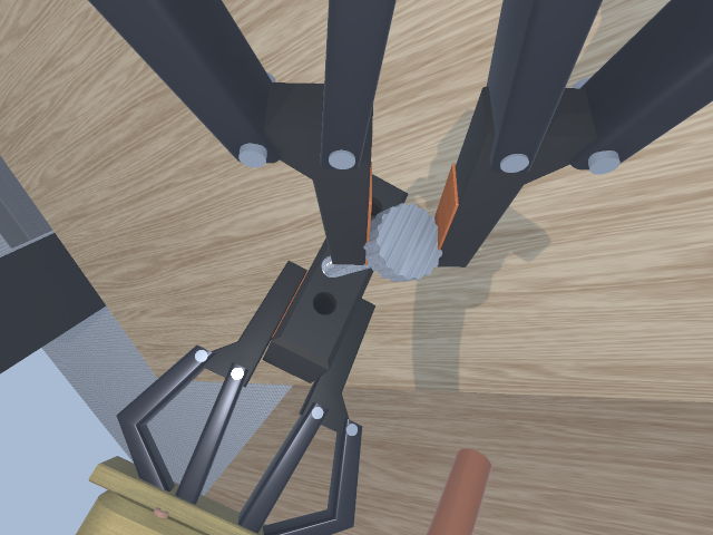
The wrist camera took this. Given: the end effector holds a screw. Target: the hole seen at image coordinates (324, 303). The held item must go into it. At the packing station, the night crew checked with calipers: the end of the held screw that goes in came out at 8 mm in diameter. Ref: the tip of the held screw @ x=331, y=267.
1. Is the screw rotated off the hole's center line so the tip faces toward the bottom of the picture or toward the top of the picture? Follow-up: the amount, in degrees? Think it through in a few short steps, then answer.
Tip at x=331, y=267
50 mm back along its center line: x=402, y=243
If it were straight, that would be at x=374, y=195
The difference has a component of 40.3 px toward the bottom of the picture
At about 3.46 px/mm, that's 40.3 / 3.46 = 11.6 mm
Its rear end leans asin(11.6 / 50) = 13° that way, so its tip points toward the top of the picture
Final answer: up, 13 deg
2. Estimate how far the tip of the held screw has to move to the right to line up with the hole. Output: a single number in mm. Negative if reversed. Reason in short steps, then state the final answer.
Tip at x=331, y=267, hole at x=324, y=303
Gap along the axis ≈ 7.6 mm
Pushed straight in, it lands at x=326, y=274
Its miss has a component of 1.2 px to the right
Scale that way ≈ 2.67 px/mm
Offset = 1.2 / 2.67 = 0.4 mm
Final answer: -0.4
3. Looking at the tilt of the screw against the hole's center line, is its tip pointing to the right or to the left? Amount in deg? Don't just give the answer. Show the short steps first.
Tip at x=331, y=267
50 mm back along its center line: x=402, y=243
If it were straight, that would be at x=374, y=195
The difference has a component of 29.6 px to the right
At about 3.72 px/mm, that's 29.6 / 3.72 = 8.0 mm
Its rear end leans asin(8.0 / 50) = 9° that way, so its tip points to the left
Final answer: left, 9 deg
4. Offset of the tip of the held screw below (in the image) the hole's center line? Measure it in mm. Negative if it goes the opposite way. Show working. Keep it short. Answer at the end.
Tip at x=331, y=267, hole at x=324, y=303
Gap along the axis ≈ 7.6 mm
Pushed straight in, it lands at x=326, y=274
Its miss has a component of 29.0 px toward the top of the picture
Scale that way ≈ 2.56 px/mm
Offset = 29.0 / 2.56 = 11.3 mm
Final answer: -11.3
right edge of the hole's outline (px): x=336, y=304
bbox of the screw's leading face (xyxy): [321, 256, 341, 277]
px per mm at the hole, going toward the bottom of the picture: 2.6
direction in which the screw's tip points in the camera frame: [-0.41, 0.12, 0.90]
